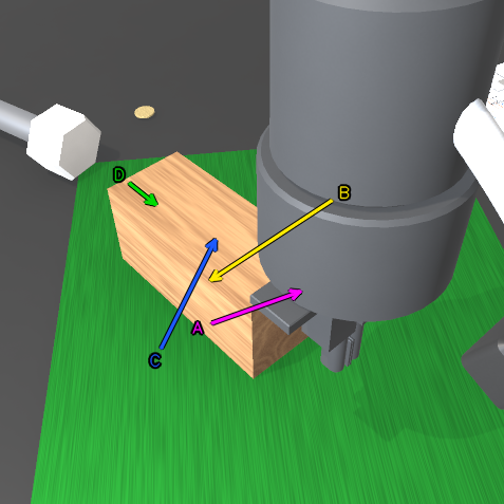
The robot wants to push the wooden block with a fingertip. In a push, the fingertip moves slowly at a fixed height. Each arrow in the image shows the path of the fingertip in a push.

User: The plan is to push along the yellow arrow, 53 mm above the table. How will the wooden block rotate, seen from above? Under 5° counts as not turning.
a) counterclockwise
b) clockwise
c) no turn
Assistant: b
